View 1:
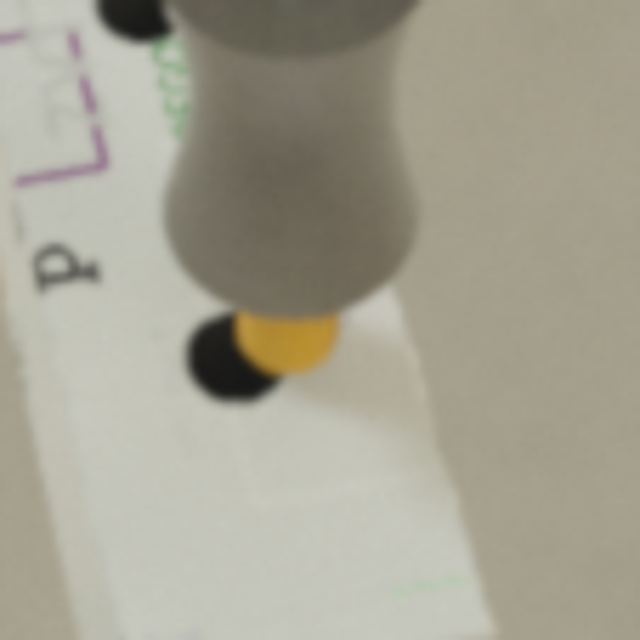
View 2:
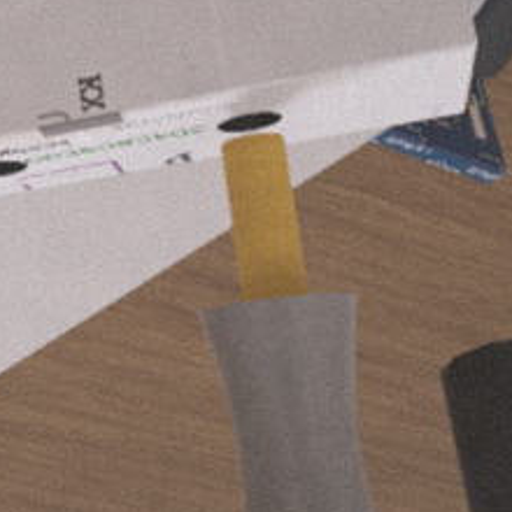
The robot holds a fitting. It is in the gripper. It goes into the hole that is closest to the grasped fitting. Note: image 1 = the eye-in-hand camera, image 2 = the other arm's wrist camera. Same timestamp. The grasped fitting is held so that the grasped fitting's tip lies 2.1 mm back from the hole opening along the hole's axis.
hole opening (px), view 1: (235, 358)
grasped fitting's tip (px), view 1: (288, 332)
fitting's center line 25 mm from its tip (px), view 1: (291, 63)
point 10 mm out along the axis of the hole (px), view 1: (248, 264)
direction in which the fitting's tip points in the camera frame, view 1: [0.12, 0.48, 0.87]
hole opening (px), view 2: (249, 122)
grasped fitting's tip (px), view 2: (251, 139)
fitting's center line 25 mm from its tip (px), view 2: (301, 471)
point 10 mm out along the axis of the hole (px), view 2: (270, 245)
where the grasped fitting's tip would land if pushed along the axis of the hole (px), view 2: (247, 113)
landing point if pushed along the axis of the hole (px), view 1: (285, 350)
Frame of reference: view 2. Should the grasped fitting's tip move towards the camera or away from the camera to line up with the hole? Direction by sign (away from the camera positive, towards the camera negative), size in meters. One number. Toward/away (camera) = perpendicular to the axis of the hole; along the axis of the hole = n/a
0.0025
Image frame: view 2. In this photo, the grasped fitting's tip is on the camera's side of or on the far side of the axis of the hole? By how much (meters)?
camera's side, 0.0025 m
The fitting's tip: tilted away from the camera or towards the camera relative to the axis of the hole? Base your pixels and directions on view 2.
towards
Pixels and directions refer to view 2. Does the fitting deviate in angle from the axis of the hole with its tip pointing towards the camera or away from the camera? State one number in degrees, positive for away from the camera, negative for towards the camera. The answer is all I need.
-4
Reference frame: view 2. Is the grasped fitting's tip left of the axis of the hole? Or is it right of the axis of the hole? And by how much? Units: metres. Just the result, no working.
0.0000 m
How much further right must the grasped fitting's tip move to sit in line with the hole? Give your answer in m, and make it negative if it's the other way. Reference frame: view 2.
0.0000
